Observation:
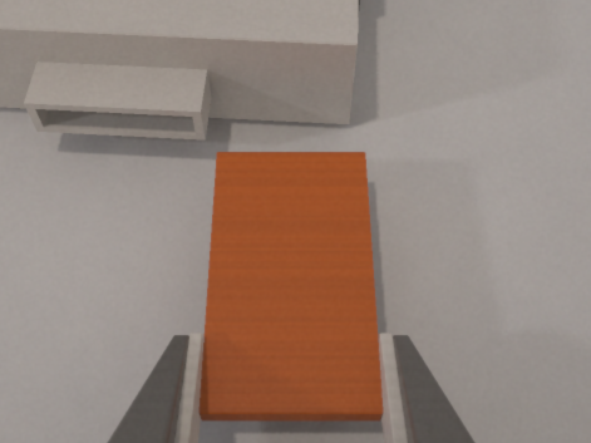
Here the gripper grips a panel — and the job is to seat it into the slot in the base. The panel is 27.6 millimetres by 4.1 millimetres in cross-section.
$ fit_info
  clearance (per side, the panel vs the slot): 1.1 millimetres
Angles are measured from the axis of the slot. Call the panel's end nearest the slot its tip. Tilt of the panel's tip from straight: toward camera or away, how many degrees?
Away, 2°

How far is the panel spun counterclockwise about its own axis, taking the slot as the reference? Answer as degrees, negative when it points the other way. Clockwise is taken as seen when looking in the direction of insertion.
0

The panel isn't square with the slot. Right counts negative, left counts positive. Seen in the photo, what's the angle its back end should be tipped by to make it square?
3°

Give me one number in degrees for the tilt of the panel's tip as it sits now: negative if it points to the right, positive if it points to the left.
+3°
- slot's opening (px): [116, 122]
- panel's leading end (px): [291, 157]
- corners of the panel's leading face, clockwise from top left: [216, 151], [365, 151], [363, 163], [218, 163]
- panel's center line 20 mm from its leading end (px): [291, 255]
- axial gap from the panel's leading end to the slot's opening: 4.5 mm
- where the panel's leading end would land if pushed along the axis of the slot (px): [292, 137]
